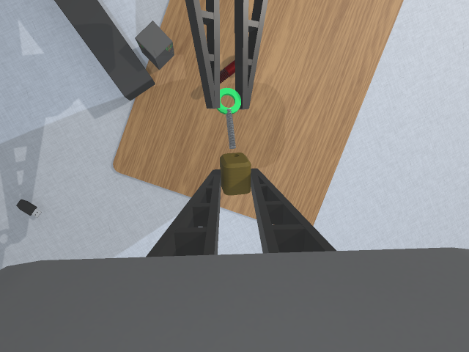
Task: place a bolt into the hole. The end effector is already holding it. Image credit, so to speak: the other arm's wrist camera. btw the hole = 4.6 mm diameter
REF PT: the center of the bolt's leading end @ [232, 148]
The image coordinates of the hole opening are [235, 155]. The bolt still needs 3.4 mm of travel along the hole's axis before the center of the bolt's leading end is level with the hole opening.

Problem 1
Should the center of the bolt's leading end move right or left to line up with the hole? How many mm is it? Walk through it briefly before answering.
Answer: Tip at [232, 148], hole at [235, 155]
Gap along the axis ≈ 3.4 mm
Pushed straight in, it lands at [232, 153]
Its miss has a component of 2.4 px left
Scale that way ≈ 1.73 px/mm
Offset = 2.4 / 1.73 = 1.4 mm
Answer: Right, 1.4 mm
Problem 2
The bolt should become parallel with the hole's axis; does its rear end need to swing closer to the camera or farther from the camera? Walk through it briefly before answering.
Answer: If it were straight, the bolt would be seen about 70° from end-on
It's seen about 103° from end-on
Its rear end leans 103 - 70 = 33° farther from the camera, so its tip points closer to the camera
Answer: Closer
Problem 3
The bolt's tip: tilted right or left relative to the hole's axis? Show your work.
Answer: Tip at [232, 148]
30 mm back along its center line: [227, 98]
If it were straight, that would be at [232, 95]
The difference has a component of 5.4 px left
At about 1.78 px/mm, that's 5.4 / 1.78 = 3.0 mm
Its rear end leans asin(3.0 / 30) = 6° that way, so its tip points right
Answer: Right
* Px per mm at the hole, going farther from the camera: 0.6
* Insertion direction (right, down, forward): [0.00, 0.90, 0.43]
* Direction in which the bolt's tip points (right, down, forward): [0.11, 0.98, -0.14]
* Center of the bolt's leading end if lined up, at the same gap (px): [235, 149]
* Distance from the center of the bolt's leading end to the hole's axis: 3.1 mm
